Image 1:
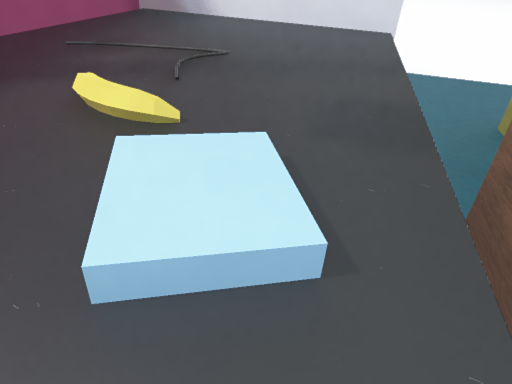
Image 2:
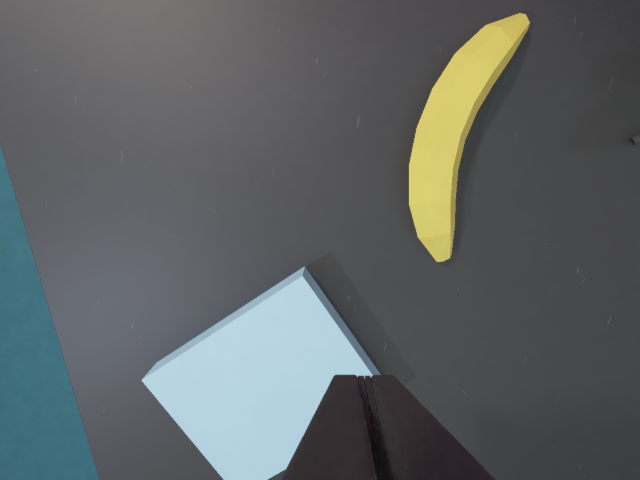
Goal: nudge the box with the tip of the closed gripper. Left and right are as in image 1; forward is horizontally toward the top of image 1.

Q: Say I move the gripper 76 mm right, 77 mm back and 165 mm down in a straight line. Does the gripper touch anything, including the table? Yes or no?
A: Yes
